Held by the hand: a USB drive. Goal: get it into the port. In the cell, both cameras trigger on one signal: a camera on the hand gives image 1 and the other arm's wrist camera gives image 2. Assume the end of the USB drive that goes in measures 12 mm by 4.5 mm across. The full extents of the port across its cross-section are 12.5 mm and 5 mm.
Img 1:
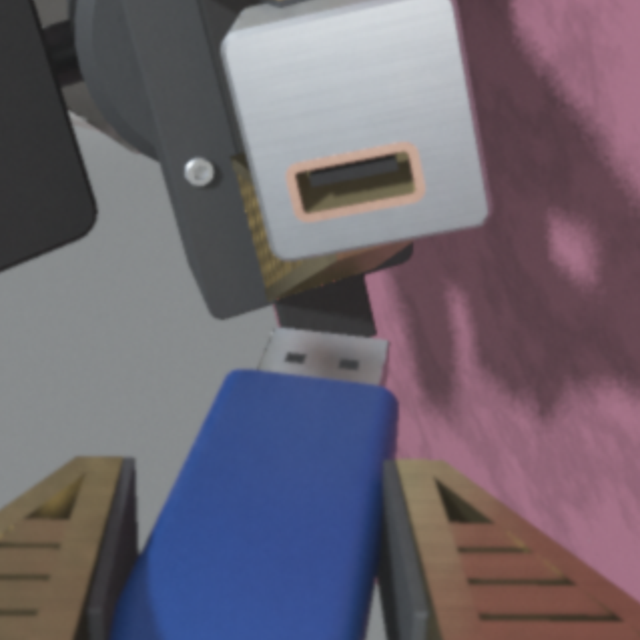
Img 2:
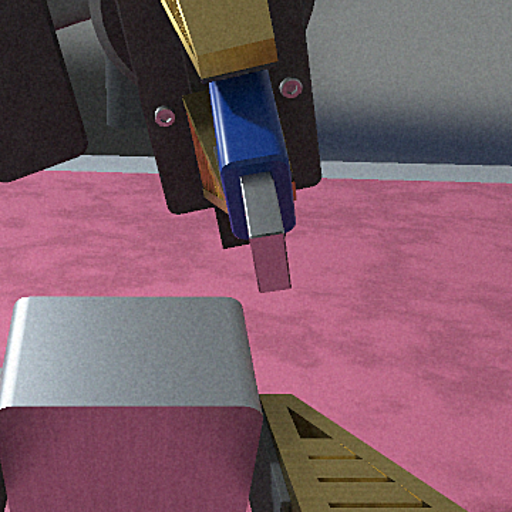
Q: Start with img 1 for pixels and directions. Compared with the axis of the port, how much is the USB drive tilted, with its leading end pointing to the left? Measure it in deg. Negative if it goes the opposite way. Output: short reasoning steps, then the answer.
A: Leading end at x=330, y=351
30 mm back along its center line: x=267, y=553
If it were straight, that would be at x=322, y=546
The difference has a component of 54.9 px to the left
At about 13.28 px/mm, that's 54.9 / 13.28 = 4.1 mm
Its tail end leans asin(4.1 / 30) = 8° that way, so its leading end points to the right
So: -8
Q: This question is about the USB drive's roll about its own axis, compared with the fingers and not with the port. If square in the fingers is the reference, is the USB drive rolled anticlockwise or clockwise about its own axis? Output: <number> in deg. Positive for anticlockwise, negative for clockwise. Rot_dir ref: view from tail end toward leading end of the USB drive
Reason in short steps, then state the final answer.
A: Across its leading end, its midline runs from x=273, y=344 to x=389, y=358
Square in the fingers, that would run from x=273, y=344 to x=389, y=358
So it's rolled about 0°
So: 0
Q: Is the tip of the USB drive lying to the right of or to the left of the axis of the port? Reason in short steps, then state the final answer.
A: Leading end at x=330, y=351, port at x=355, y=182
Gap along the axis ≈ 11.3 mm
Pushed straight in, it lands at x=333, y=303
Its miss has a component of 19.3 px to the left
Scale that way ≈ 9.03 px/mm
Offset = 19.3 / 9.03 = 2.1 mm
So: Left
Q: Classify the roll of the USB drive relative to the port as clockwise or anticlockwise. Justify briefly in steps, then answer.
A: Across its leading end, its midline runs from x=273, y=344 to x=389, y=358
Matched to the port, that would run from x=275, y=356 to x=388, y=346
So it's rolled about 14° clockwise
So: Clockwise
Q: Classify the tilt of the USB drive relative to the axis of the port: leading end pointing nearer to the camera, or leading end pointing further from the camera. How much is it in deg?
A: Nearer, 2 degrees
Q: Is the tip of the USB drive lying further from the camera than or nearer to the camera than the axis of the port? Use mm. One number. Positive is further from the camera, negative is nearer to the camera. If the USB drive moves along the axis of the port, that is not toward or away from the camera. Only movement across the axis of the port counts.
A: 14.6
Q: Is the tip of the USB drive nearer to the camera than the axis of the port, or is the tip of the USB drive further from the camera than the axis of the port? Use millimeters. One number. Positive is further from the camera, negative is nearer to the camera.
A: 14.6
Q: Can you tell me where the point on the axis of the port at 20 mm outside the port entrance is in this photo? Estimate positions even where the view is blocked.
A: x=355, y=255
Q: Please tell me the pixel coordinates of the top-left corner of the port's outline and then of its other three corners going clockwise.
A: x=293, y=172, x=408, y=149, x=416, y=193, x=303, y=214
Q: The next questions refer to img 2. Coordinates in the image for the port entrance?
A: x=171, y=356
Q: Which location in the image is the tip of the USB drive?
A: x=271, y=264
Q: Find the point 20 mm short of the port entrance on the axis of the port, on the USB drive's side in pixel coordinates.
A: x=164, y=253
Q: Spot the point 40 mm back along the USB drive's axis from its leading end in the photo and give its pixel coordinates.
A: x=239, y=89
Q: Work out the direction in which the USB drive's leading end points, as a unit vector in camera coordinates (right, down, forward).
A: [-0.01, 0.71, -0.71]
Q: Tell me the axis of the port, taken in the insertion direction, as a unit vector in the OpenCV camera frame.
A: [0.00, 0.60, -0.80]
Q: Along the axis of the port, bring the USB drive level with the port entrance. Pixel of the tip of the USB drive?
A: x=286, y=326
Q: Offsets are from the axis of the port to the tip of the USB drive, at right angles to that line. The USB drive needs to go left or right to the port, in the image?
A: Left
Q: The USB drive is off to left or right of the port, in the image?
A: Right
